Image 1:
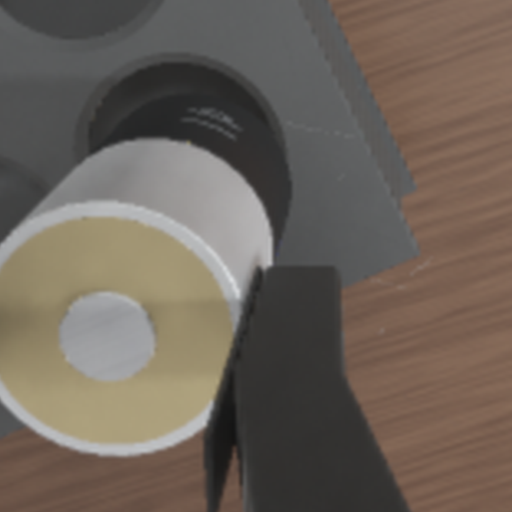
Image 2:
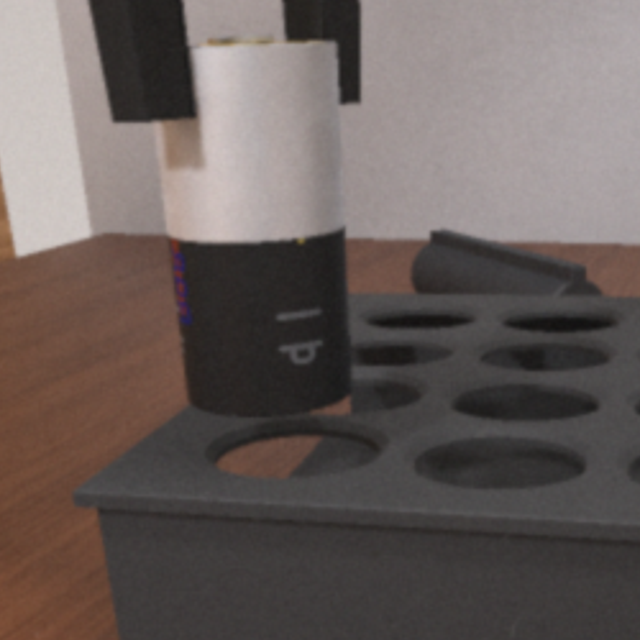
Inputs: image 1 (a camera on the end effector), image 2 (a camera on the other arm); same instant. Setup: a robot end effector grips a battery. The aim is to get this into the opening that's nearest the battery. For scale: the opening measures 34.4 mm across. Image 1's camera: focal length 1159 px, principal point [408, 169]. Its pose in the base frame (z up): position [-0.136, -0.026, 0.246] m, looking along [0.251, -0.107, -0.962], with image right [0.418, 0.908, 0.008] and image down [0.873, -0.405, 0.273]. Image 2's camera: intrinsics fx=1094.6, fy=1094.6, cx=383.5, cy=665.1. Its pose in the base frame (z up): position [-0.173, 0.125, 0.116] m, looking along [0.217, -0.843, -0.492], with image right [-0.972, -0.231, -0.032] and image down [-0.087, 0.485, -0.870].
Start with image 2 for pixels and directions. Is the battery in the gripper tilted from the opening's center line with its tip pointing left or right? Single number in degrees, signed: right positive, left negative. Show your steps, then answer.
Tip at [270, 394]
50 mm back along its center line: [247, 115]
If it were straight, that would be at [247, 115]
The difference has a component of 0.0 px left
At about 5.64 px/mm, that's 0.0 / 5.64 = 0.0 mm
Its rear end leans asin(0.0 / 50) = 0° that way
Answer: 0
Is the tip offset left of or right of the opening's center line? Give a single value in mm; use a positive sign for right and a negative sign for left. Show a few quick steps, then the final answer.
Tip at [270, 394], opening at [297, 446]
Gap along the axis ≈ 11.7 mm
Pushed straight in, it lands at [275, 450]
Its miss has a component of 22.3 px left
Scale that way ≈ 4.85 px/mm
Offset = 22.3 / 4.85 = 4.6 mm
Answer: -4.6
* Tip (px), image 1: [195, 187]
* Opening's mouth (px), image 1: [180, 157]
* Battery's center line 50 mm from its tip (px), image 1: [129, 299]
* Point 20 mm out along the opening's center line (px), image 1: [158, 190]
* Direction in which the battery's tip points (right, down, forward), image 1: [-0.01, -0.27, 0.96]
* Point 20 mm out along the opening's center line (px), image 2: [290, 348]
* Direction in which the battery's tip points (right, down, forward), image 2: [0.03, 0.87, 0.49]
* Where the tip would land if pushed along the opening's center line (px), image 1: [206, 168]
